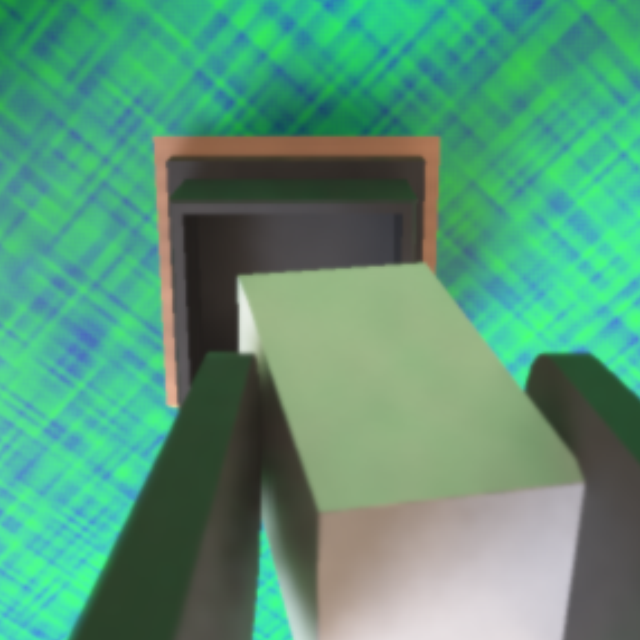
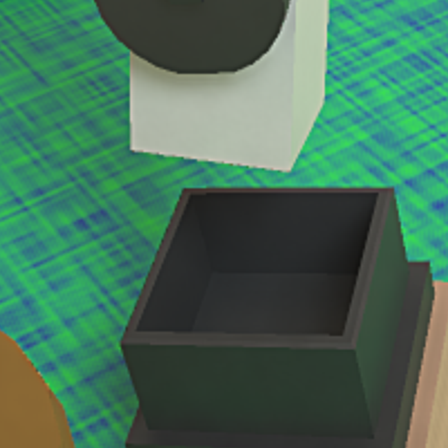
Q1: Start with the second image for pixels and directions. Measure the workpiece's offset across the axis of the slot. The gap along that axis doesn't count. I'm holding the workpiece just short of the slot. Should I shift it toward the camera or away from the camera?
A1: I should shift it toward the camera.
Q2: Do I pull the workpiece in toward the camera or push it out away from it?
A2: Pull it in toward the camera, 3.9 mm.
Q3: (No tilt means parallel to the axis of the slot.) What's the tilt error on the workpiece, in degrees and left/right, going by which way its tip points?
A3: 14° left
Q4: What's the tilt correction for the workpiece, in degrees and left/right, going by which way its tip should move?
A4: 14° right
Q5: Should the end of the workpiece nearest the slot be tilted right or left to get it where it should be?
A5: right
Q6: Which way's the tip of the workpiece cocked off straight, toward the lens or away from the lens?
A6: Toward
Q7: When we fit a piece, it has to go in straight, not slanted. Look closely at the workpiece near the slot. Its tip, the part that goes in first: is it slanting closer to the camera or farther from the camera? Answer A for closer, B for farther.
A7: A
